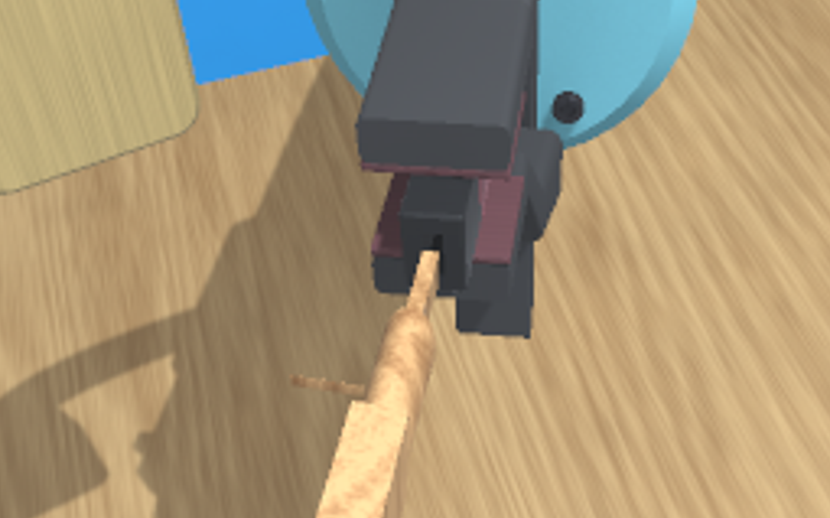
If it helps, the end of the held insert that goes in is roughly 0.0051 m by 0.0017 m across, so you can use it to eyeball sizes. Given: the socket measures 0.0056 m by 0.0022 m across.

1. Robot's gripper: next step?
Turn the held insert 5° anticlockwise, as seen from its back end. Then guide it straight in.
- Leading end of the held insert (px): (430,269)
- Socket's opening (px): (433,254)
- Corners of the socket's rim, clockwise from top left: (421,233), (442,234), (444,275), (424,274)
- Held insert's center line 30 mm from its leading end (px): (372,479)
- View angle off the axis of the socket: 39°
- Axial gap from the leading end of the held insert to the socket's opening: 2.1 mm
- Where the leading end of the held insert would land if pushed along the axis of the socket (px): (433,256)
